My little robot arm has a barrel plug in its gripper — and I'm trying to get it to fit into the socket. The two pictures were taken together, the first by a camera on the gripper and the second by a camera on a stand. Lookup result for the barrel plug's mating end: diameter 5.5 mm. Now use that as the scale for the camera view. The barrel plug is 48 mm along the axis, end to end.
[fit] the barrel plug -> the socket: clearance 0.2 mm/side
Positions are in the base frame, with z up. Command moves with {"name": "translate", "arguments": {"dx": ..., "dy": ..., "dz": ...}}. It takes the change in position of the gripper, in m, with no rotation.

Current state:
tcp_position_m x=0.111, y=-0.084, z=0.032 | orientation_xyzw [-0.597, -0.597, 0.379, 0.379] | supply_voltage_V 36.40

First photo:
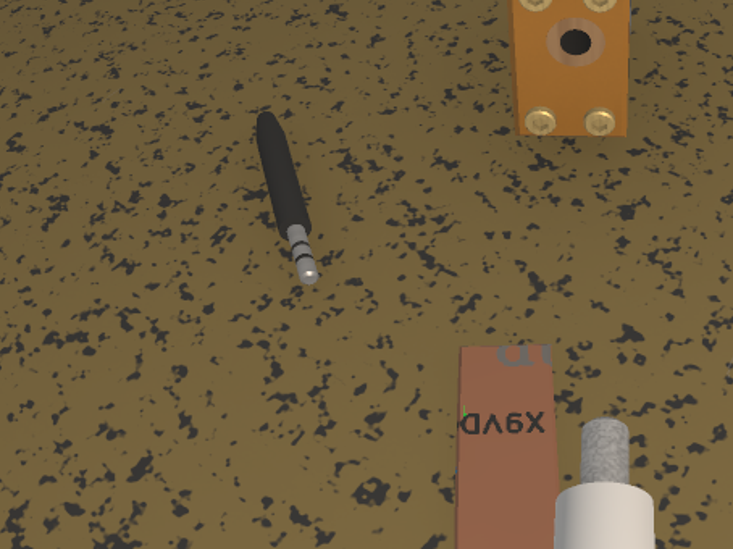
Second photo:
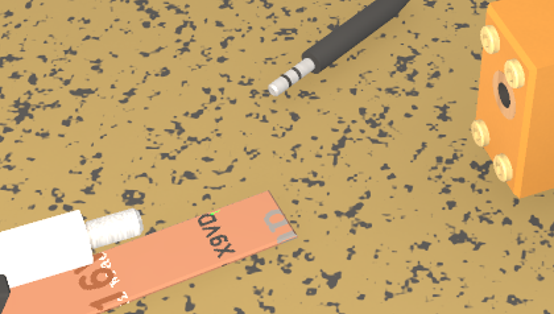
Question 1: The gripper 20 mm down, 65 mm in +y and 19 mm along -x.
{"name": "translate", "arguments": {"dx": -0.019, "dy": 0.065, "dz": -0.020}}
